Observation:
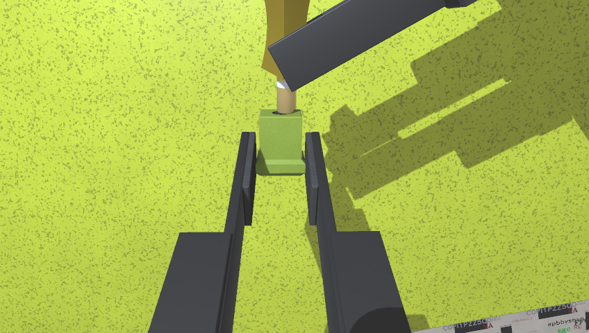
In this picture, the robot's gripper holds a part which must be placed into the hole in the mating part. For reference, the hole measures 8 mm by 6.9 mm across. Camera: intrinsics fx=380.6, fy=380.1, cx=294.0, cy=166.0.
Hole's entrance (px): (280, 112)
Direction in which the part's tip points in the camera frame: [-0.02, 0.86, 0.51]
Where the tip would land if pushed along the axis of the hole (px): (285, 112)
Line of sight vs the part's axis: 67°
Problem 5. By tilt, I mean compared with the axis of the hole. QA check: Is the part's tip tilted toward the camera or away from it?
The tip is tilted 11° away from the camera.
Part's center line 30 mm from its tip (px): (286, 31)
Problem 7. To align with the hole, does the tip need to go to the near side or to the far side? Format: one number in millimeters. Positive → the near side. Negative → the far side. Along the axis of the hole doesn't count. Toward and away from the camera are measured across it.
0.6
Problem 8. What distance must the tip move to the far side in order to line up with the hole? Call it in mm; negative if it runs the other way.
-0.6
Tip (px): (285, 110)
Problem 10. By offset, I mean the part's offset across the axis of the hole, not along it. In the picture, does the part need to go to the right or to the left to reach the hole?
It needs to go to the left.
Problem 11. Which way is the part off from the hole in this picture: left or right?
right
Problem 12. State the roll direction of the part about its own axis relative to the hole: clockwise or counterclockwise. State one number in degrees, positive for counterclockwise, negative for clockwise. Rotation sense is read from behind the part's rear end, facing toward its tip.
30
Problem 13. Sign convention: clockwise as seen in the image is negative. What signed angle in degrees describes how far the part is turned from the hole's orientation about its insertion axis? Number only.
30
